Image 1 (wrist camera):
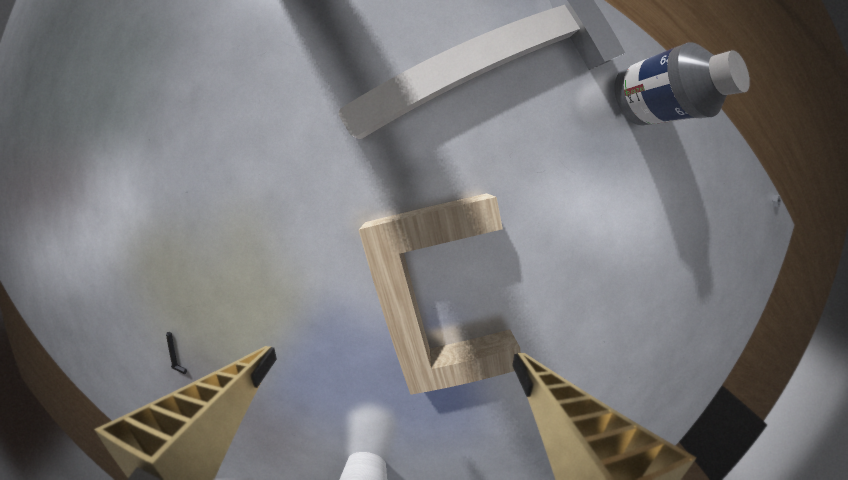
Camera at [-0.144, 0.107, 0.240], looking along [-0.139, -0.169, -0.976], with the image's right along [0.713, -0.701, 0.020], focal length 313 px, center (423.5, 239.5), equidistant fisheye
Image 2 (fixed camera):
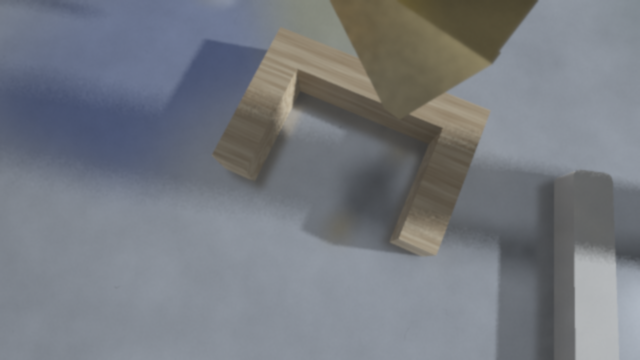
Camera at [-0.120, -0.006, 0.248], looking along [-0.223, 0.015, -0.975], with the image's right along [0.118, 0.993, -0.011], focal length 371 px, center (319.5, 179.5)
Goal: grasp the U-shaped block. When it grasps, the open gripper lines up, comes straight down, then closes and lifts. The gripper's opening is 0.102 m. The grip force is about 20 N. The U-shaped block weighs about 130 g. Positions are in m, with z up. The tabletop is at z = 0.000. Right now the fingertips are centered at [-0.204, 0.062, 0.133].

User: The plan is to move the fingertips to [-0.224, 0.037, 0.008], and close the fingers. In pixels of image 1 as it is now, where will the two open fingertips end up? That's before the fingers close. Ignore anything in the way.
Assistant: [346, 303] and [470, 305]

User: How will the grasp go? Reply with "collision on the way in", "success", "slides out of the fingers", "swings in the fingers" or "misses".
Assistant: success
